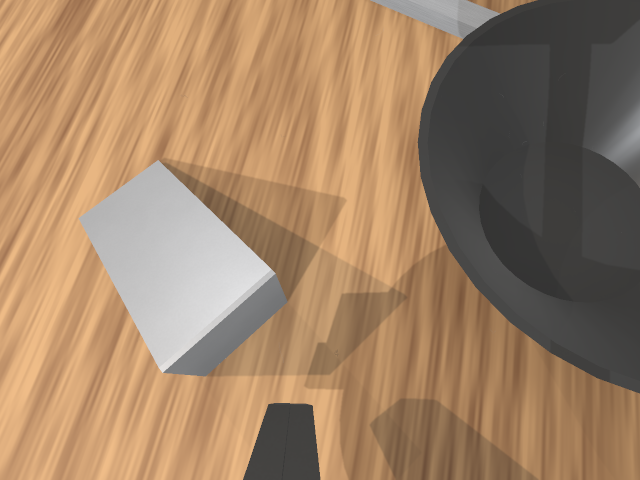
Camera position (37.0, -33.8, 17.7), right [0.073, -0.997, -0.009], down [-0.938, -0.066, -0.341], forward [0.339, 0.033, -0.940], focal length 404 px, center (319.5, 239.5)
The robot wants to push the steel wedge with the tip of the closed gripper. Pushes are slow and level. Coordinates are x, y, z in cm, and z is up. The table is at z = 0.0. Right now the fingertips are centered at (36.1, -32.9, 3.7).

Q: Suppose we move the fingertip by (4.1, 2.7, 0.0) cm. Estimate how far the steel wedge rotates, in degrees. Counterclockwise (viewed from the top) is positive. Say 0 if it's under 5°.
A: 7

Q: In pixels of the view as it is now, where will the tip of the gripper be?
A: (225, 283)

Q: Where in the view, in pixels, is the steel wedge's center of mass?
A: (188, 272)

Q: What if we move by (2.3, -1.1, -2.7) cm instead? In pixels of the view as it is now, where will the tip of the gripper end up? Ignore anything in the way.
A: (330, 350)

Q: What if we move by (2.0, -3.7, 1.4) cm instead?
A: (418, 356)

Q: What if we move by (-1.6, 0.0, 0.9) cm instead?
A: (283, 479)

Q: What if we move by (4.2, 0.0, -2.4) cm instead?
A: (305, 300)

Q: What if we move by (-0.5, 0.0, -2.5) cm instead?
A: (295, 424)

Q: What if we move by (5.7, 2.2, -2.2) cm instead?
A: (257, 259)
